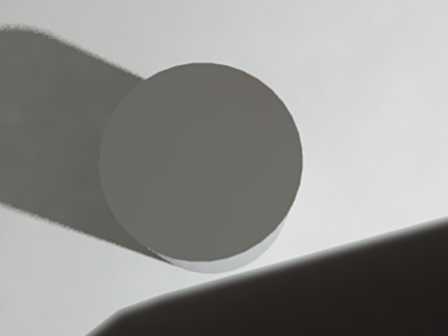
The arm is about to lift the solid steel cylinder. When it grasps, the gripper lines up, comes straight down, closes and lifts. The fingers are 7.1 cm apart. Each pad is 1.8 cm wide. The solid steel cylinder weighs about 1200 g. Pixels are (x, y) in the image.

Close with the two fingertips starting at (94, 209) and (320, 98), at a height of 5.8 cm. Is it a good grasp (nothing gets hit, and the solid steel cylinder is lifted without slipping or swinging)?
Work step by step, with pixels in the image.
Way in: clear.
The fingers overlap it by 0.3 cm from their tips.
Width at the pads: 5.6 cm
Once gripped, the pads press on it head-on.
Weight: about 1200 g
Center of mass: (206, 179), 0.1 cm horizontally from the middle of where it's gripped
The pads can hold that.
Answer: Yes.
